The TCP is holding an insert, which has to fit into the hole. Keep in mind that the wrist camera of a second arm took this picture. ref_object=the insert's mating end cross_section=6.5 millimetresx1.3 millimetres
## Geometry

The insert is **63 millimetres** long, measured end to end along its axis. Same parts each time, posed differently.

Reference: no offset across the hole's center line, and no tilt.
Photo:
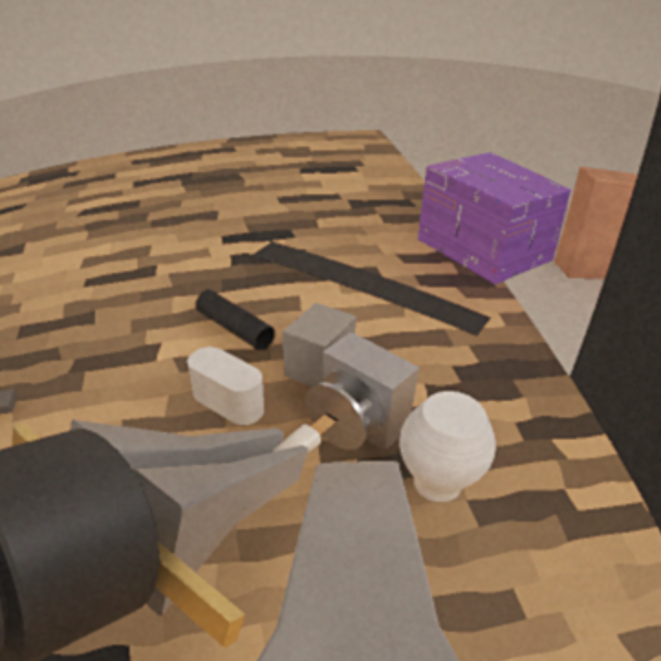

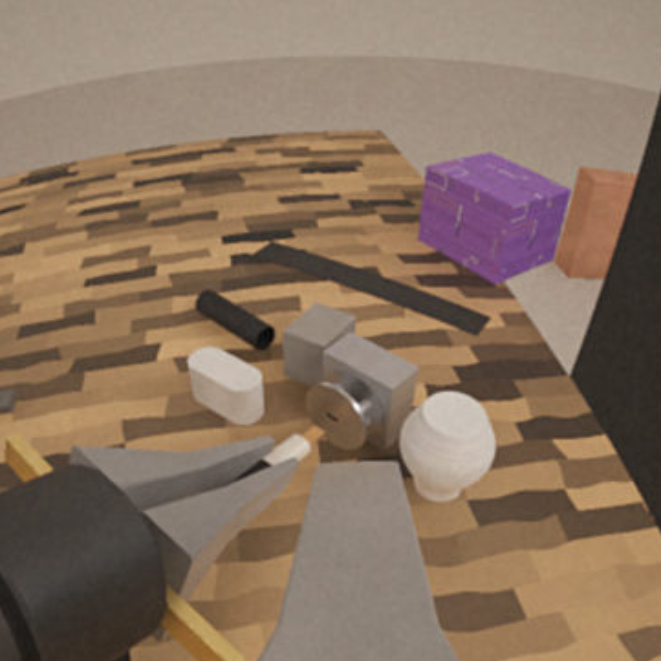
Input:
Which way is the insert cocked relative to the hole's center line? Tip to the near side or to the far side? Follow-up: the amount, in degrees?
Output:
2.7 deg to the far side
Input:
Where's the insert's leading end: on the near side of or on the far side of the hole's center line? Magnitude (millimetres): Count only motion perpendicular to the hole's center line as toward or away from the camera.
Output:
6.1 mm to the far side
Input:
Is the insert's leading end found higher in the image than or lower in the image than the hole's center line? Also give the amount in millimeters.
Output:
0.8 mm lower
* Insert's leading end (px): x=319, y=429

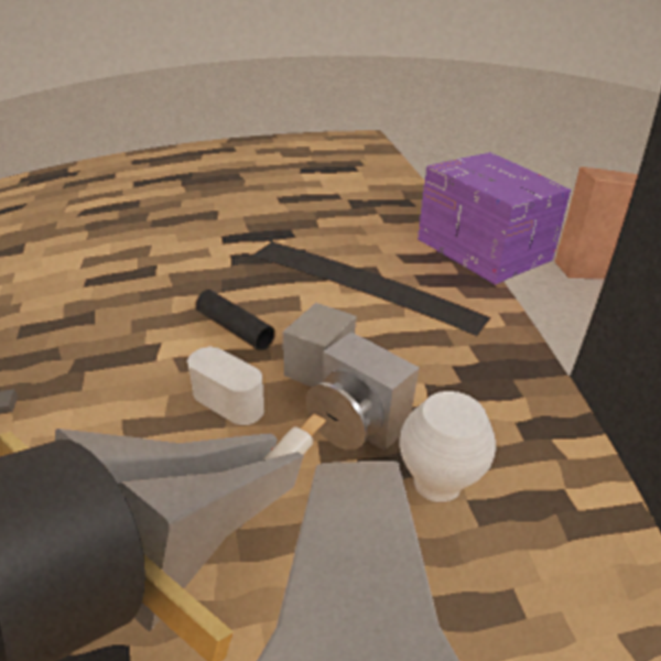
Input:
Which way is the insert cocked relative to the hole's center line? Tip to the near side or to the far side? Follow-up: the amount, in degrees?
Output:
2.0 deg to the near side
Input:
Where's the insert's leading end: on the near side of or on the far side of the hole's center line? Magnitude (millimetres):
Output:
5.0 mm to the near side
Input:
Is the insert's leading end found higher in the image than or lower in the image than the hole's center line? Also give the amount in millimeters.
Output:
3.2 mm higher
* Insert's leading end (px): x=320, y=418

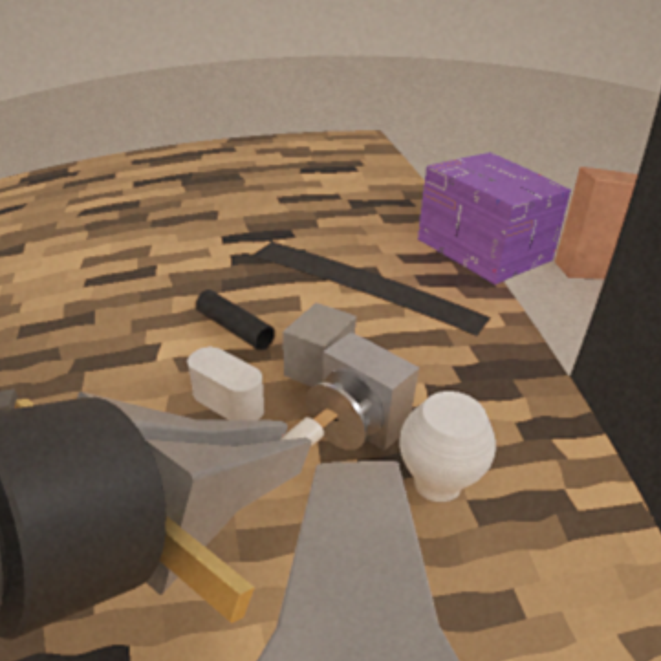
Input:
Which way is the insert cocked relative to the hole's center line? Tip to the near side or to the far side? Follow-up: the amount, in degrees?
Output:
0.0 deg
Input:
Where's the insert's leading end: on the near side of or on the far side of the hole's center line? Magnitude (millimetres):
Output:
2.9 mm to the near side
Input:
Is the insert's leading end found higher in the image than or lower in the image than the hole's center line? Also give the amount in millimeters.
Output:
1.7 mm higher
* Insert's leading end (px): x=332, y=412

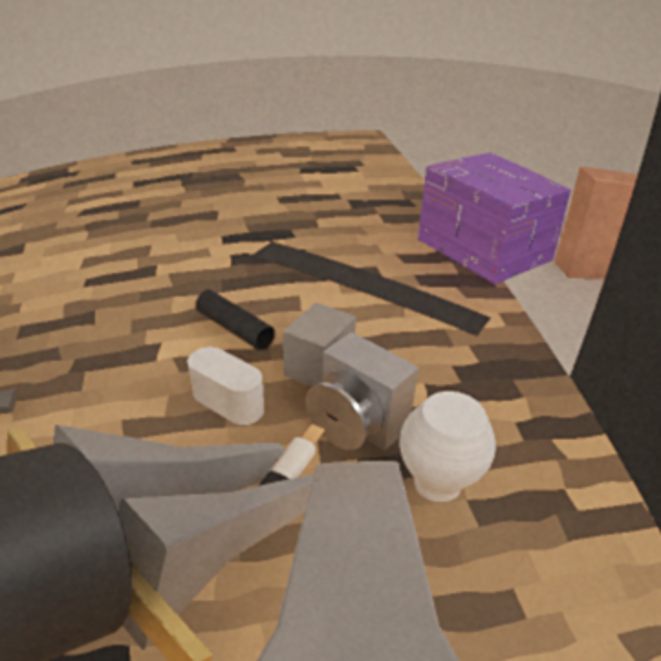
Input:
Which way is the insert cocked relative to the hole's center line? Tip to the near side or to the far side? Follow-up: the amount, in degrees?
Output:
7.6 deg to the far side
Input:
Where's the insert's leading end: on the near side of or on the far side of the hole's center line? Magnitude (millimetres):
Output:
3.4 mm to the near side
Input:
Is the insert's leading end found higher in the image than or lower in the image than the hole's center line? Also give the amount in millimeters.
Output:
0.3 mm higher
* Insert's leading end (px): x=318, y=427

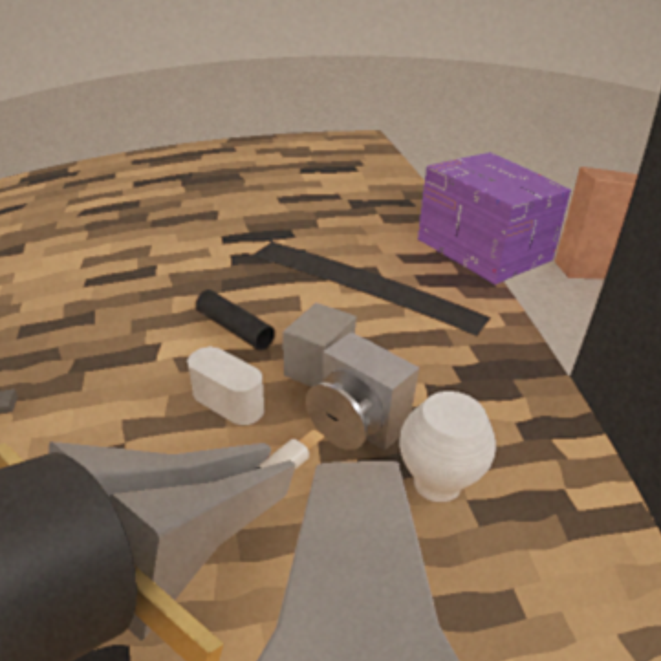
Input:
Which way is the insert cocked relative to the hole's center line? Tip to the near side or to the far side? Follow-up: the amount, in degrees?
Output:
0.6 deg to the far side
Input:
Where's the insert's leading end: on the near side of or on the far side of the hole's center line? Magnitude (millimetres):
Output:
1.3 mm to the near side
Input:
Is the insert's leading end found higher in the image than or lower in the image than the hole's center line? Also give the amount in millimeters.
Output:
1.9 mm lower
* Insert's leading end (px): x=319, y=433

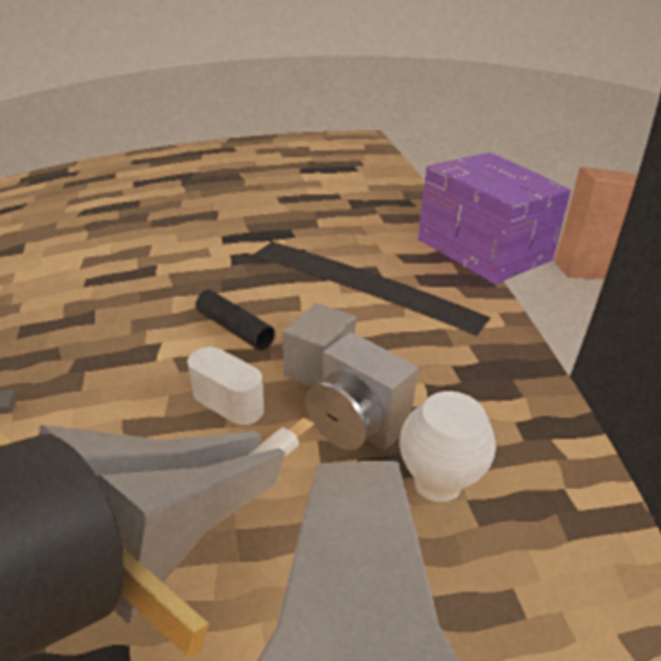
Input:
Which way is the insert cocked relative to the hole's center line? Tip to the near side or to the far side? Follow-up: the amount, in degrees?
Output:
0.0 deg
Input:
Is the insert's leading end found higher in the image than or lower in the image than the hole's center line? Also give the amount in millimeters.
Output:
5.1 mm higher
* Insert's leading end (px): x=308, y=421

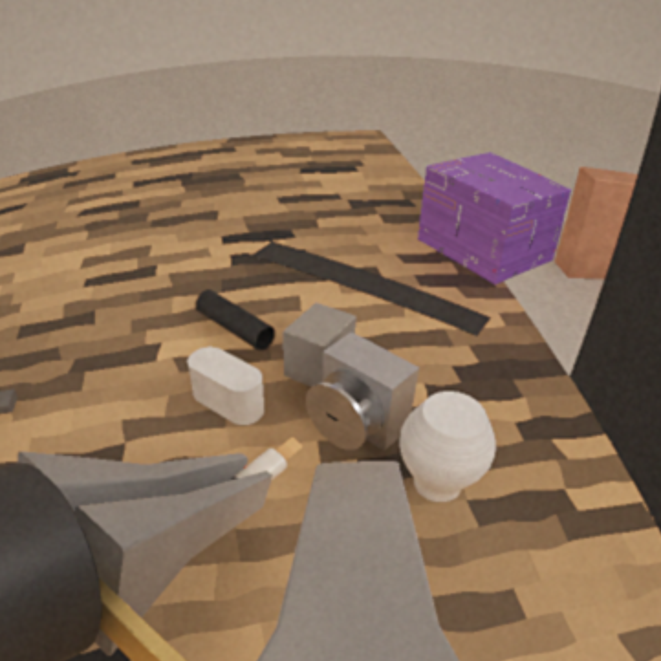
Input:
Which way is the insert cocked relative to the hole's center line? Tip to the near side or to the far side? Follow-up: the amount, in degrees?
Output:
0.3 deg to the far side
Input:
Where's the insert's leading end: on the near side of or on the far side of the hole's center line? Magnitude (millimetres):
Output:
1.8 mm to the near side
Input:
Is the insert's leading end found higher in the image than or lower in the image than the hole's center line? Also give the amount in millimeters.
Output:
1.1 mm higher
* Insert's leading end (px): x=297, y=442
